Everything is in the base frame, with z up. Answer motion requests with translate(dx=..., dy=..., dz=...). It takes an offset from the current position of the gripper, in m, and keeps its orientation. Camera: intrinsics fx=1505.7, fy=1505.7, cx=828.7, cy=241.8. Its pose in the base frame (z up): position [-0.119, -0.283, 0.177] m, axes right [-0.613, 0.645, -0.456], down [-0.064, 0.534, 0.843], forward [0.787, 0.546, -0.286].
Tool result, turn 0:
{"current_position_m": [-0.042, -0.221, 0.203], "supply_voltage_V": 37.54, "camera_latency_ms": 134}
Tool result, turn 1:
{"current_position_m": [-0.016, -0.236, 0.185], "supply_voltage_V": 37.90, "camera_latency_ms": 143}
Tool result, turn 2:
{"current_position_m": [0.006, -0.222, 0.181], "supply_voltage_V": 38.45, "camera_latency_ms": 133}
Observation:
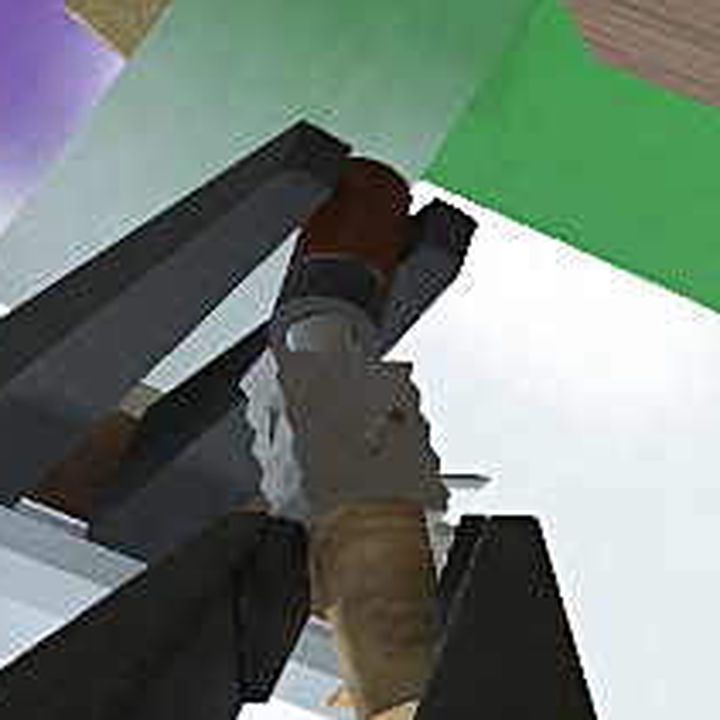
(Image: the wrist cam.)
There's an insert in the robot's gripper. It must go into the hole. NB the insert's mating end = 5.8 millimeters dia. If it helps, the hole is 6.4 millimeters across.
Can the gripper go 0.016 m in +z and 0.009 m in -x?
translate(dx=-0.009, dy=0.000, dz=0.016)

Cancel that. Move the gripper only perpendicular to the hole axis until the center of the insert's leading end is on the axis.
translate(dx=0.003, dy=0.003, dz=0.003)
